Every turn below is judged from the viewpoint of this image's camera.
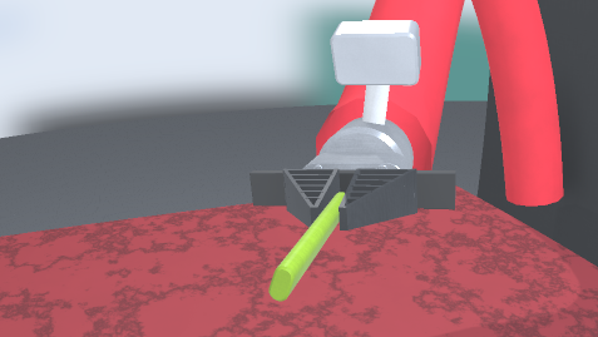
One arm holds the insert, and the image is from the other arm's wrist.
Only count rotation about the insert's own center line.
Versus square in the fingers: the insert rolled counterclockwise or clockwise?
clockwise
